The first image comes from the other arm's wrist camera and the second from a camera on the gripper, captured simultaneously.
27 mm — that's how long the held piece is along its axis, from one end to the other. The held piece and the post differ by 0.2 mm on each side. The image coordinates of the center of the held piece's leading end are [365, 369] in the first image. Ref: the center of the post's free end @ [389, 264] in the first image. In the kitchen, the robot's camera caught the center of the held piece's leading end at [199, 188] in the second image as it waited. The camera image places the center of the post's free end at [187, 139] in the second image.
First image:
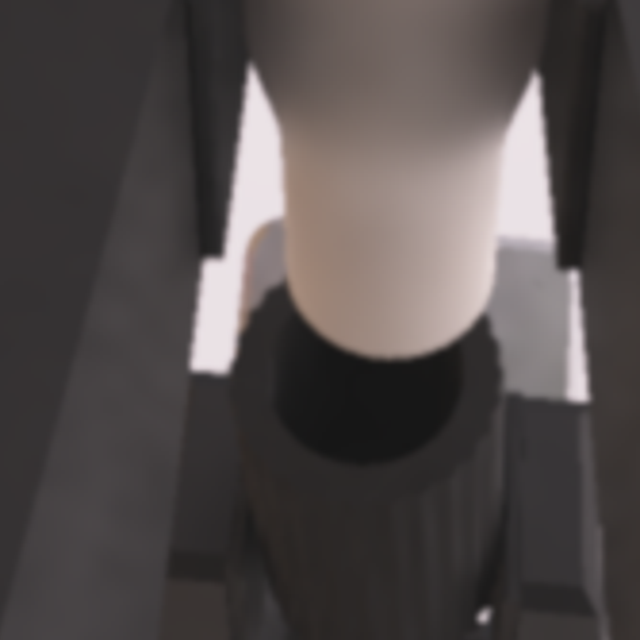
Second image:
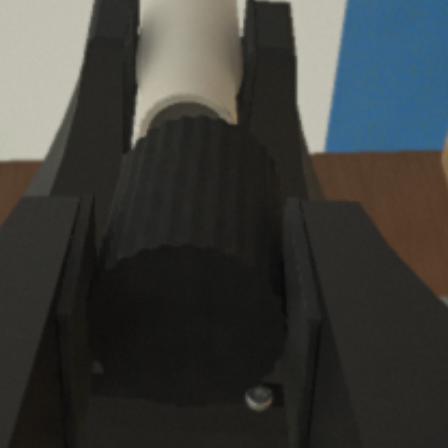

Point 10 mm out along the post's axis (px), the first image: [388, 348]
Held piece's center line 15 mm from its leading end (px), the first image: [375, 474]
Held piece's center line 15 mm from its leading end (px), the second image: [192, 257]
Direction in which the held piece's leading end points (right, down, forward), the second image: [0.08, -0.50, 0.86]
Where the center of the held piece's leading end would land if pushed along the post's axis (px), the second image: [199, 140]
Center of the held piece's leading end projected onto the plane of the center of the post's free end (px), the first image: [365, 264]

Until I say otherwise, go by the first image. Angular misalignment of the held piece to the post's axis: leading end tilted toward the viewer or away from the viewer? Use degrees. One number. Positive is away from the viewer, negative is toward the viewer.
0

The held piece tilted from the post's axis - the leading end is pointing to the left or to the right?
Left

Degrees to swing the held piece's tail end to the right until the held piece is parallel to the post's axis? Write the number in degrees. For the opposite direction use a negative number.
-3
